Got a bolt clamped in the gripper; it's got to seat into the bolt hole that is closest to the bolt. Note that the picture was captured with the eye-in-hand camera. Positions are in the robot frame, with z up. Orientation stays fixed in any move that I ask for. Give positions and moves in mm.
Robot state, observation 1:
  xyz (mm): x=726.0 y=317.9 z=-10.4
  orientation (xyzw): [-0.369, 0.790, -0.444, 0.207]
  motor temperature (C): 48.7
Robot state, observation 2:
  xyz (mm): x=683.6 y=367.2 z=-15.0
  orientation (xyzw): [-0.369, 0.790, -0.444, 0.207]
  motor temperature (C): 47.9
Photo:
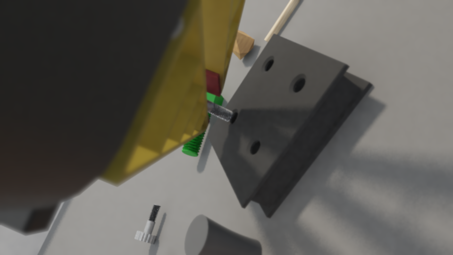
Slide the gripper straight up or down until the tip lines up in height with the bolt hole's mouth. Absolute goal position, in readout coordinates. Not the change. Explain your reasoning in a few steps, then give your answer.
Now at x=683.6 y=367.2 z=-15.0
Move by x=0.0 y=0.0 z=-1.5
x: 683.6 + 0.0 = 683.6
y: 367.2 + 0.0 = 367.2
z: -15.0 - 1.5 = -16.5
=> x=683.6 y=367.2 z=-16.5
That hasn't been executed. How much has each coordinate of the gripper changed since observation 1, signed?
x=-42.4 y=49.3 z=-4.6
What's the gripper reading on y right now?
367.2 mm
